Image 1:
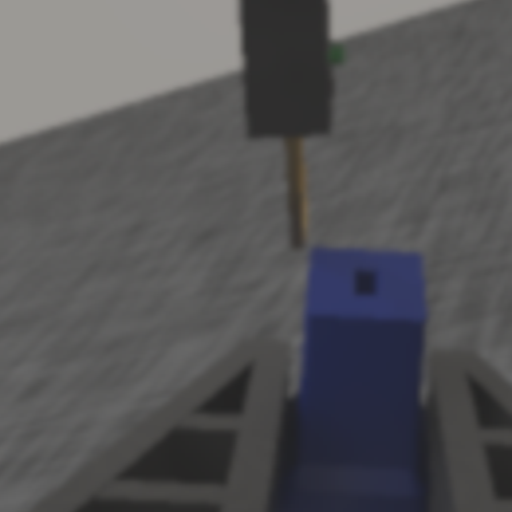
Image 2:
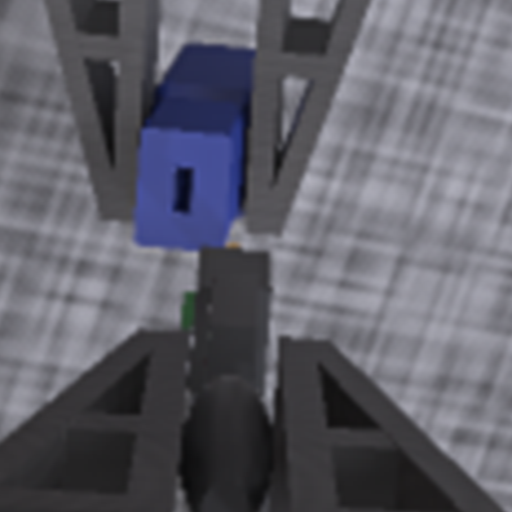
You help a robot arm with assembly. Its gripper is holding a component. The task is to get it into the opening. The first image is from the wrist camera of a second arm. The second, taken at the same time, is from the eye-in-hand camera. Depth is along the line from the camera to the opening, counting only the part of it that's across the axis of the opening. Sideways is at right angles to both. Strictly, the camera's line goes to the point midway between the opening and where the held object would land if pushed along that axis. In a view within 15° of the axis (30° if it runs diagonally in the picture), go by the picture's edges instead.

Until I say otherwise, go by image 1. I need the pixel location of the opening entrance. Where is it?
[366, 281]

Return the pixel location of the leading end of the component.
[299, 238]

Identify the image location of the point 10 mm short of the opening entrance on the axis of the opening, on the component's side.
[372, 186]

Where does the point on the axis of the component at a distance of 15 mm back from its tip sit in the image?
[291, 106]

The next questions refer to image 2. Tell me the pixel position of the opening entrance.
[182, 191]

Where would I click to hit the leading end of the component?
[232, 262]

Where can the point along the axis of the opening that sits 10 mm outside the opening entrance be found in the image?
[170, 217]

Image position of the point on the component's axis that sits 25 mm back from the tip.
[230, 324]

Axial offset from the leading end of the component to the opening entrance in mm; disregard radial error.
0.5 mm

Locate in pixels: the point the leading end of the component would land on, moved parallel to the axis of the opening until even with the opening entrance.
[232, 261]

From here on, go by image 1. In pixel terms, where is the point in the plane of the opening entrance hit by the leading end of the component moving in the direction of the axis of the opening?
[299, 242]

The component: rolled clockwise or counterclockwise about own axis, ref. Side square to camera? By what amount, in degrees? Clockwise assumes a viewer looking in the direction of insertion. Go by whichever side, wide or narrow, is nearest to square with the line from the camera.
Hard to tell from this view: somewhere between 12° clockwise and 26° counterclockwise. I'd look again from closer, or from another side.

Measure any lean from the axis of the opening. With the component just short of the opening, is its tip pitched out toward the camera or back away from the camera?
Back away from the camera

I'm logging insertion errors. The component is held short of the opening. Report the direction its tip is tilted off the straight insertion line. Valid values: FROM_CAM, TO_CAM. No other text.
FROM_CAM

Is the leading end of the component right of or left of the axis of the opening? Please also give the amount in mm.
7.1 mm left

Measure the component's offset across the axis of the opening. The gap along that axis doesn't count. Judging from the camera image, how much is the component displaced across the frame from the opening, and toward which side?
7.1 mm toward the left

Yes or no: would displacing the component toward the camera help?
Yes

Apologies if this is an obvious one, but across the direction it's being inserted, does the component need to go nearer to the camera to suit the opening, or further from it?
nearer
